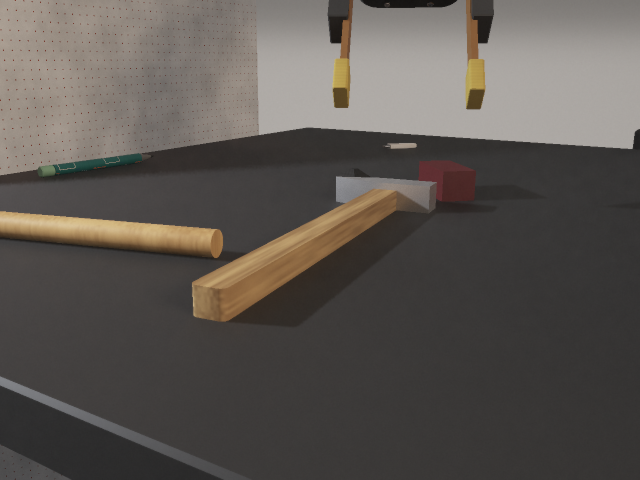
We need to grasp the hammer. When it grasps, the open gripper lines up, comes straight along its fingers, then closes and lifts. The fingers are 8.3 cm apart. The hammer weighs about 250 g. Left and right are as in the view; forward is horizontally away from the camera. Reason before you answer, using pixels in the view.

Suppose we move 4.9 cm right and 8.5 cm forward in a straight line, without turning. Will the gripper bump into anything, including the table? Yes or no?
Path of the gripper's tip: (407, 98) to (453, 93)
Height above the table: 8.5 cm to 8.5 cm
Nothing is in the way.
Answer: No
